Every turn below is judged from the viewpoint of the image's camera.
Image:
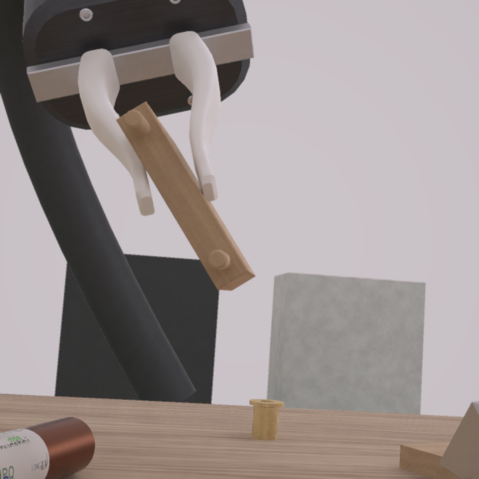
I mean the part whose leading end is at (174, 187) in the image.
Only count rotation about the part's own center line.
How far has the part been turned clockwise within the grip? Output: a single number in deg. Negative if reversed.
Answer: -18
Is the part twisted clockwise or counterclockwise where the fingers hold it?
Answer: Counterclockwise
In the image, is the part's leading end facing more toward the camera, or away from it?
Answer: Toward
